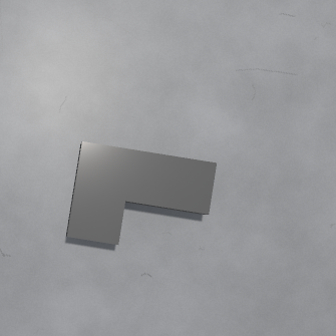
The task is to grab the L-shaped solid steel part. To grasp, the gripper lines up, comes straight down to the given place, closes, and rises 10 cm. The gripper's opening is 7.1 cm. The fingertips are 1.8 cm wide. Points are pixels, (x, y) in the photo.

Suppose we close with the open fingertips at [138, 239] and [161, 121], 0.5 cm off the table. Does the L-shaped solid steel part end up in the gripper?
Yes
